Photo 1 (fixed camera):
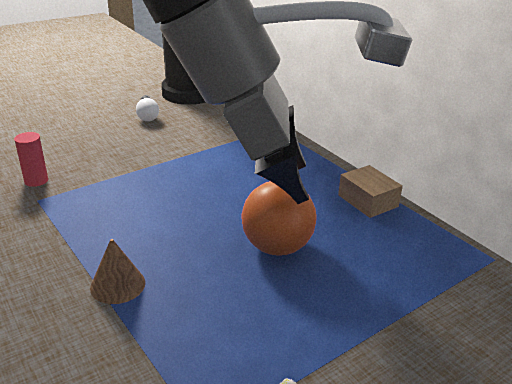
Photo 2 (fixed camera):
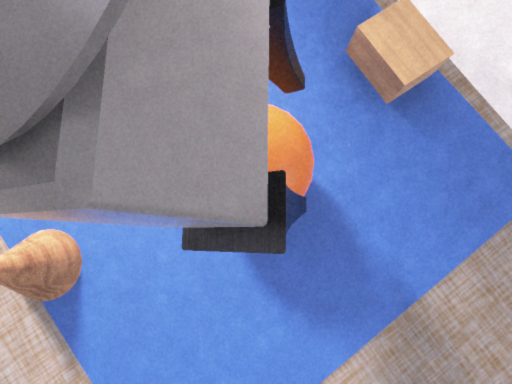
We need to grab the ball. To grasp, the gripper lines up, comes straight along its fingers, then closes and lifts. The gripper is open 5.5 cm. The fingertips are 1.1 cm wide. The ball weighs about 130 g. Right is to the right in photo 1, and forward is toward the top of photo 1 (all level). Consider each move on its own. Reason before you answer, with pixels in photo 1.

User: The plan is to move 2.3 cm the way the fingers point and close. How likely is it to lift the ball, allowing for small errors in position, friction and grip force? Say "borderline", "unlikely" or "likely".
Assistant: Open fingertips: [314, 217] and [311, 186]
Their height above the table: 5.8 cm
Way in: clear.
The fingers overlap it by 1.4 cm from their tips.
They meet a corner or a slope.
That's too steep for friction to hold.
Answer: unlikely

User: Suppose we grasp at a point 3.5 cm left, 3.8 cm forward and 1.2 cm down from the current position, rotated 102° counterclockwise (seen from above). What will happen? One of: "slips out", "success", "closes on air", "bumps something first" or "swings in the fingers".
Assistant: Open fingertips: [238, 174] and [291, 170]
Their height above the table: 6.7 cm
Way in: clear.
Between the pads: nothing. They close 0.7 cm to the side of it.
Answer: closes on air

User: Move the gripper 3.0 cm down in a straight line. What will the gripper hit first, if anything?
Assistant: Path of the gripper's tip: [302, 183] to [300, 208]
Height above the table: 7.8 cm to 4.8 cm
After 2.1 cm, a finger hits the ball at [294, 187].
Answer: The ball
